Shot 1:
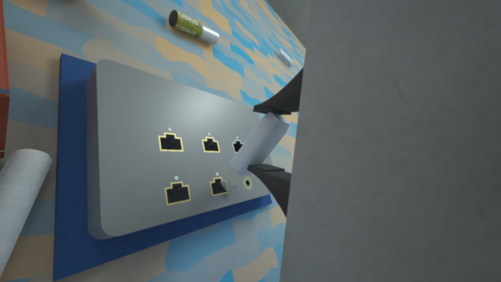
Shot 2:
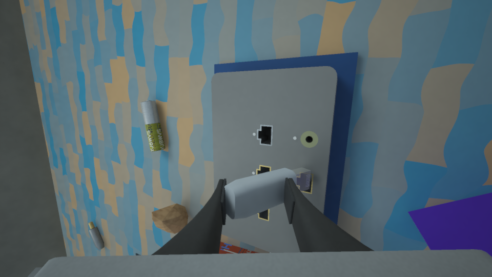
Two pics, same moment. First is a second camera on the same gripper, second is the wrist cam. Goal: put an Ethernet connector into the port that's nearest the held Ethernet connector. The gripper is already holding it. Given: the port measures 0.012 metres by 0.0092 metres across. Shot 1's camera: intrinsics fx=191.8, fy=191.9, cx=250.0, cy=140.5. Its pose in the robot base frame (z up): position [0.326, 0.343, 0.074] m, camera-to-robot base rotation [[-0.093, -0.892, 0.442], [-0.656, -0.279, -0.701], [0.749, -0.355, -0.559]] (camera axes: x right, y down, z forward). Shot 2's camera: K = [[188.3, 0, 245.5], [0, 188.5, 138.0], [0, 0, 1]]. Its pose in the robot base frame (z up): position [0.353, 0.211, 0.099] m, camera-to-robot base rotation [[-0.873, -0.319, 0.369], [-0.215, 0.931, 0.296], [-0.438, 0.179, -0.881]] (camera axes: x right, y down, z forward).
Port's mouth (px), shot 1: [219, 187]
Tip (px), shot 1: [229, 185]
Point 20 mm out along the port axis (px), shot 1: [242, 179]
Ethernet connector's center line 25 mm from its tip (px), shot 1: [251, 156]
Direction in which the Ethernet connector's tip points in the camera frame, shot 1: [-0.55, 0.76, 0.34]
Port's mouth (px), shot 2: [305, 182]
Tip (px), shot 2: [305, 177]
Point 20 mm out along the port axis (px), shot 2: [299, 197]
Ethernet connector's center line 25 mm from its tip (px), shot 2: [275, 187]
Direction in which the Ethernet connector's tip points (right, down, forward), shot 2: [0.82, -0.08, 0.57]
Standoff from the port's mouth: 4 mm
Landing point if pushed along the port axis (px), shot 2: [306, 175]
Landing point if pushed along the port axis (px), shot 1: [225, 187]

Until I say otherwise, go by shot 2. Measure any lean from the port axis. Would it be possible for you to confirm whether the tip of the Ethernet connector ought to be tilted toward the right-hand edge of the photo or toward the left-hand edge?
It ought to be tilted toward the left-hand edge.

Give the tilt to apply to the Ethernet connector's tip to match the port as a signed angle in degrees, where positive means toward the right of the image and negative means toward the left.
-28°

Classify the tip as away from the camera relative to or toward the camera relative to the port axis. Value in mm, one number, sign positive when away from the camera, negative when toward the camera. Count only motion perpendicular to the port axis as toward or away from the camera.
-5
